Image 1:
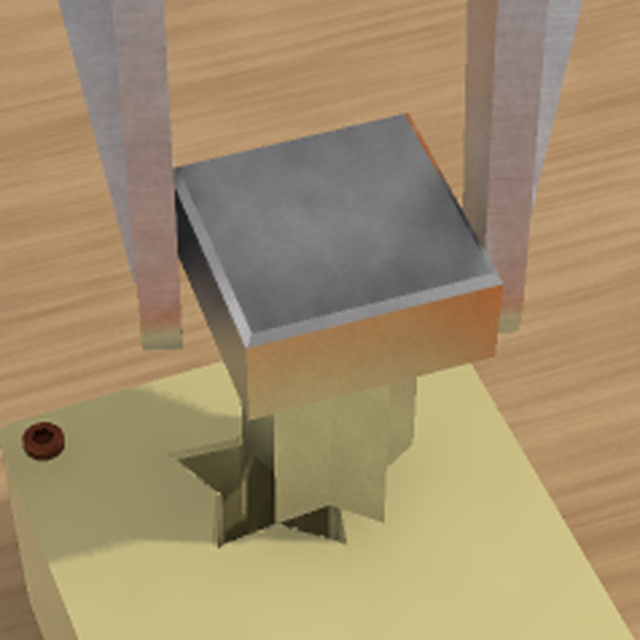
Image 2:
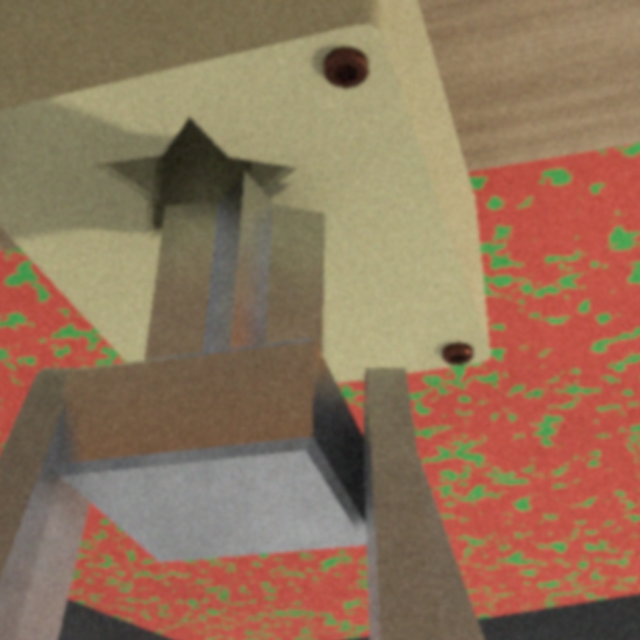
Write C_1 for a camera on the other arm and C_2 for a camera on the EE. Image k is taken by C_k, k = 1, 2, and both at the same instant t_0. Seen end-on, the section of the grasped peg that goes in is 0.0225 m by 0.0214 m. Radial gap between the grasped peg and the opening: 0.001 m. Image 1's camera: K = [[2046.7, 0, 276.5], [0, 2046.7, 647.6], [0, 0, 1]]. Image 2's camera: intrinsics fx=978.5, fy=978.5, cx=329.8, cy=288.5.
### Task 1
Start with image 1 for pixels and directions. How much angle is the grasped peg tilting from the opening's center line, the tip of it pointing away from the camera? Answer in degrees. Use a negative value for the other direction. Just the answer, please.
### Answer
0
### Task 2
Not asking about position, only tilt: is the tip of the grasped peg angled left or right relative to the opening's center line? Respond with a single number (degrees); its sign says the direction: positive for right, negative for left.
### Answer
0
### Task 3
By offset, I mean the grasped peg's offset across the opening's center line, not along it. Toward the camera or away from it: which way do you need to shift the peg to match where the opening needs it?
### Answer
Away
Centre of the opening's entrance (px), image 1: [274, 475]
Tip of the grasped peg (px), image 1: [328, 466]
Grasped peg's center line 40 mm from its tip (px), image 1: [331, 242]
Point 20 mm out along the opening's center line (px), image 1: [272, 373]
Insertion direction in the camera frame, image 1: [0.01, 0.57, 0.82]
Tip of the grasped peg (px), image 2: [246, 225]
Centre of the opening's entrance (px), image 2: [198, 188]
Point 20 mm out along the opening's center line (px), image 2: [185, 302]
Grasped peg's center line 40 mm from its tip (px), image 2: [226, 484]
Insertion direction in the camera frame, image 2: [0.01, -0.82, 0.57]
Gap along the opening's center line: 4.6 mm
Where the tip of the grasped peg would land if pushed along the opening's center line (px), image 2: [247, 201]
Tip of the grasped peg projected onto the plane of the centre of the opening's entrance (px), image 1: [328, 488]
